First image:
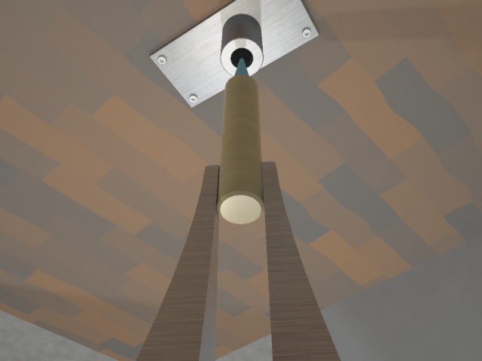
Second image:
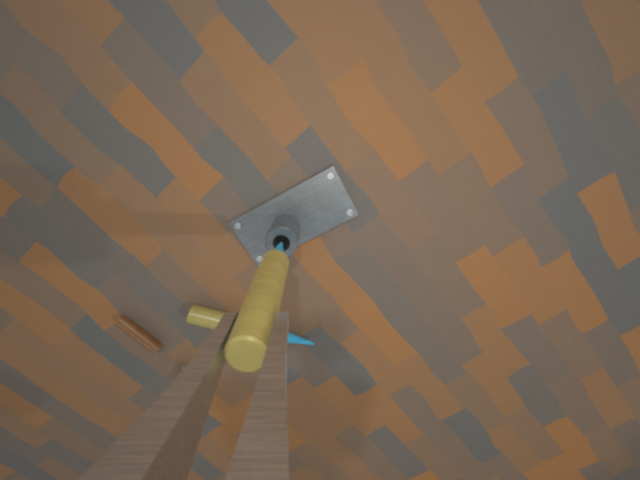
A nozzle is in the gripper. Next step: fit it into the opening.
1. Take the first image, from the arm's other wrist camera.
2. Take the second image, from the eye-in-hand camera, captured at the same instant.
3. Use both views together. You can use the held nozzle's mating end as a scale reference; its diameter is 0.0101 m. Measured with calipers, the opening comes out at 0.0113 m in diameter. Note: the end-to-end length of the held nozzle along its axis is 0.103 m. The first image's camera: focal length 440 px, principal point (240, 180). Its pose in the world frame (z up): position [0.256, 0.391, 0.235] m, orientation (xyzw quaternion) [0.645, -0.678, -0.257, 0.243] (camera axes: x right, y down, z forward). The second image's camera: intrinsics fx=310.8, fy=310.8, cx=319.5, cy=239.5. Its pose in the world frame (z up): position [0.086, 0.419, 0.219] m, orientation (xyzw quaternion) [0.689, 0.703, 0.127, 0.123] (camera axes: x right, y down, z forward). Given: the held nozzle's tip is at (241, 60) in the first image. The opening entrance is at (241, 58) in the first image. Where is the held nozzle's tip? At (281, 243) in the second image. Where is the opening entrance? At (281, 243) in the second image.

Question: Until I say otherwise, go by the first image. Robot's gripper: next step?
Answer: It's lined up and straight, so guide it straight in.
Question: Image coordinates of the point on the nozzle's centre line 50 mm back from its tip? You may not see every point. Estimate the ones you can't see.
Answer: (241, 116)
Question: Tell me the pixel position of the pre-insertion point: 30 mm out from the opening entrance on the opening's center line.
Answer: (241, 89)
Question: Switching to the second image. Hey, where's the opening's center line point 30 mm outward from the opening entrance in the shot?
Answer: (275, 262)
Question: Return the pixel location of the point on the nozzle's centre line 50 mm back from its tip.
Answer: (269, 280)
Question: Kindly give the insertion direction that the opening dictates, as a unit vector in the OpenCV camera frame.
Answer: [0.00, -0.35, 0.94]
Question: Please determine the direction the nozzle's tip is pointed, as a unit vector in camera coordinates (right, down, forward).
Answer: [-0.01, -0.35, 0.94]
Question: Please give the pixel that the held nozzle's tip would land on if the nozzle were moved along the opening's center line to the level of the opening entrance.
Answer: (281, 242)
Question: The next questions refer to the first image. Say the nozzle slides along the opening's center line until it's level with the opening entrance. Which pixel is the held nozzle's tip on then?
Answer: (241, 59)
